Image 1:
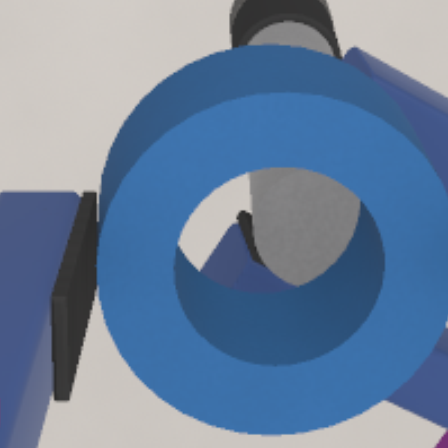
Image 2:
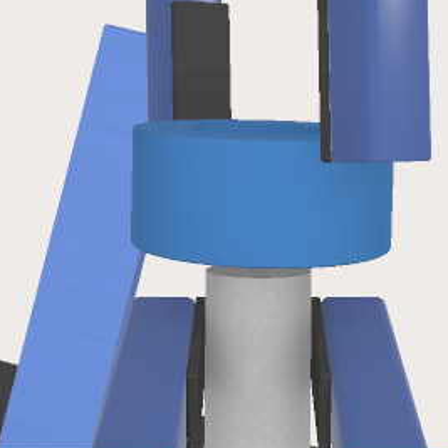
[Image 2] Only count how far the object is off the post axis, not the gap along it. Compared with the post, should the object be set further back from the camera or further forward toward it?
Further forward
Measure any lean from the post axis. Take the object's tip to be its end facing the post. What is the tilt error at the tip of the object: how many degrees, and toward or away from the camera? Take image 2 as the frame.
3° away from the camera
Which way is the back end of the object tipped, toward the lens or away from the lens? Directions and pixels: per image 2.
Toward the lens
